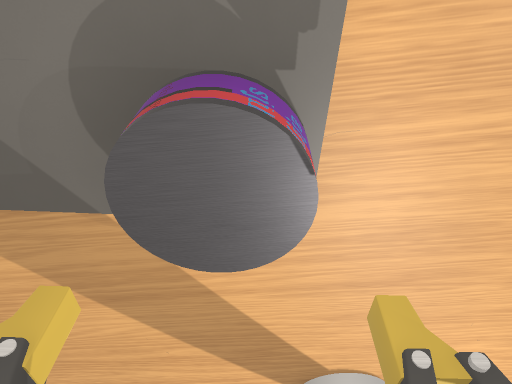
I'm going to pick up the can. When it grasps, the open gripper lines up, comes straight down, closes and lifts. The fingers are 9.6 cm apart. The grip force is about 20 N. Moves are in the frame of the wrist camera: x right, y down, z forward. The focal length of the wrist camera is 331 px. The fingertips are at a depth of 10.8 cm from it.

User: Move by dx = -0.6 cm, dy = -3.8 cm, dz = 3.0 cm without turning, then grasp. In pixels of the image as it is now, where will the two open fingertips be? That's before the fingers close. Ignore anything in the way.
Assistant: (100, 184) and (330, 190)

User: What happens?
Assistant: It's held firmly, and lifts cleanly.

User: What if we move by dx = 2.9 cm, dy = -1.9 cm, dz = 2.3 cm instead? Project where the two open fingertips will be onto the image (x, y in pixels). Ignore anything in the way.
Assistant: (181, 230) and (424, 237)

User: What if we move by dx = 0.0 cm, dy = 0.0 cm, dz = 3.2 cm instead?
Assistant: (116, 274) and (344, 281)
